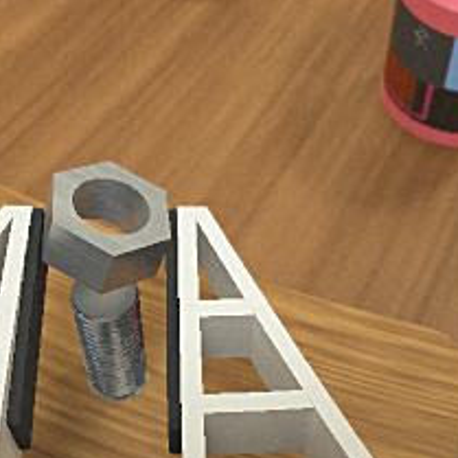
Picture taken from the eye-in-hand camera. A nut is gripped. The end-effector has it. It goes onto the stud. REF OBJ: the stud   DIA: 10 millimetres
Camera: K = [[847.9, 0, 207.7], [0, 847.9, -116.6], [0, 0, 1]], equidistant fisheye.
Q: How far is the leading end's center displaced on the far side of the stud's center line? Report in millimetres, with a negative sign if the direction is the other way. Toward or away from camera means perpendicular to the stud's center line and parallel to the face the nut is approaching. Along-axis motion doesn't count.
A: 5.3

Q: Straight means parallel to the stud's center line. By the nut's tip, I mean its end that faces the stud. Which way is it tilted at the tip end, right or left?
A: left

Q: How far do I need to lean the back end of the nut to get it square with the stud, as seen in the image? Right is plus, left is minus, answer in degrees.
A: -18°

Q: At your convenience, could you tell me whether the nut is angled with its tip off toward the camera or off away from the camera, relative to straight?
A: Toward

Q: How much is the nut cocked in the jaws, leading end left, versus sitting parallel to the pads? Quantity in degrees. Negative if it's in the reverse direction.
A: 16
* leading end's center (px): [98, 246]
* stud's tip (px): [104, 292]
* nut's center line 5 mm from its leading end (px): [105, 222]
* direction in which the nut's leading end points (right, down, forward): [-0.29, 0.89, 0.35]
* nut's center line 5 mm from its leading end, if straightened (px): [94, 224]
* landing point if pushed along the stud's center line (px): [100, 263]
